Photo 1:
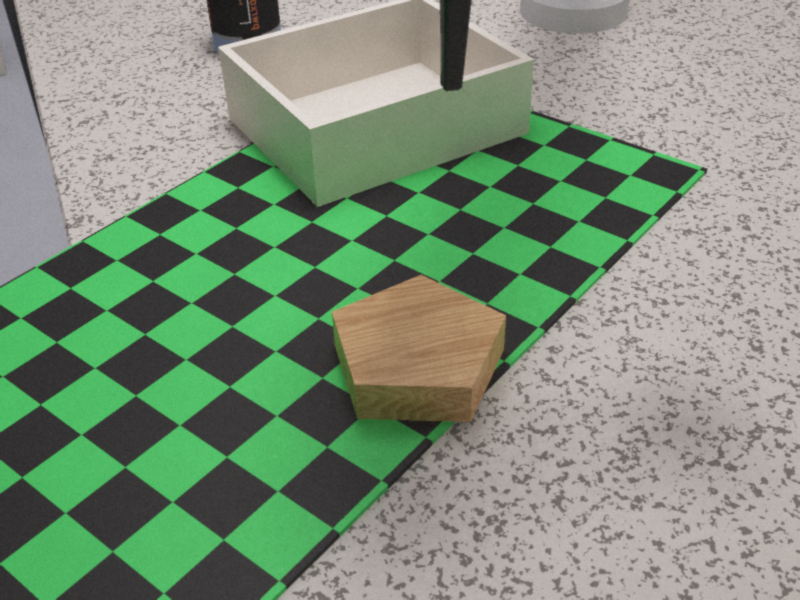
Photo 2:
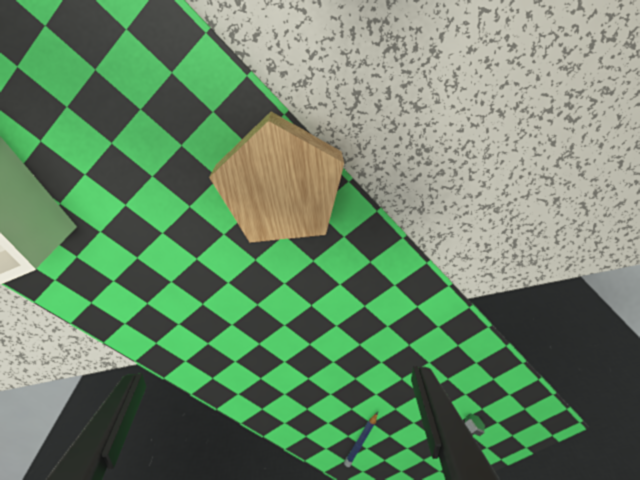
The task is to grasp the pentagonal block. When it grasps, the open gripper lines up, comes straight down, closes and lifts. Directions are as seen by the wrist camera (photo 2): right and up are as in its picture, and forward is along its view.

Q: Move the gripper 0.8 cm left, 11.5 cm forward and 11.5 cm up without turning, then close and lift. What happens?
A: A finger catches its edge, and pushes it aside.
